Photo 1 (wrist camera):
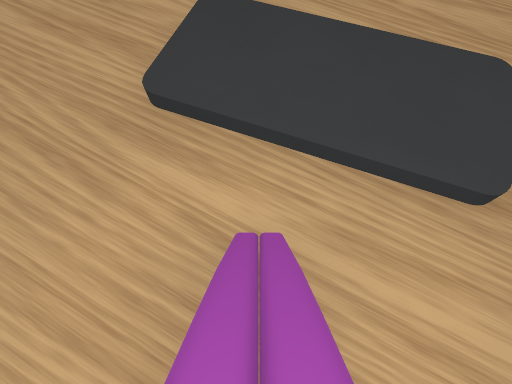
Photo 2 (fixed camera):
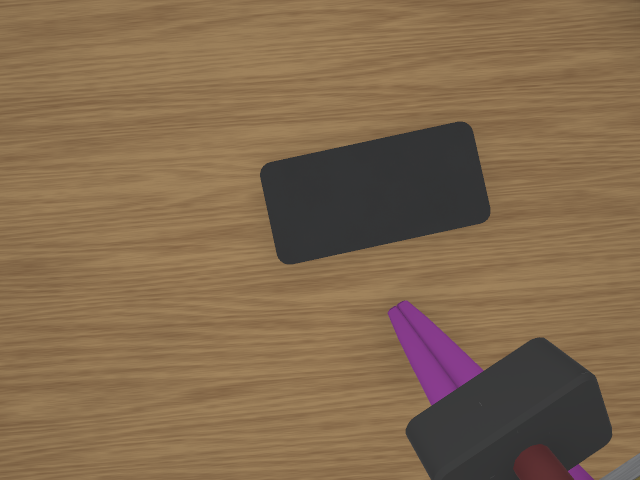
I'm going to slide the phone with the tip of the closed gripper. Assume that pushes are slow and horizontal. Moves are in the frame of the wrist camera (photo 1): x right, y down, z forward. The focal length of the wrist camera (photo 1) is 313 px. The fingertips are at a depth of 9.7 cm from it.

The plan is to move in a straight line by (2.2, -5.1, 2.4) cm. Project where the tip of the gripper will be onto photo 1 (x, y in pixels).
(314, 108)

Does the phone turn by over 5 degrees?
No.
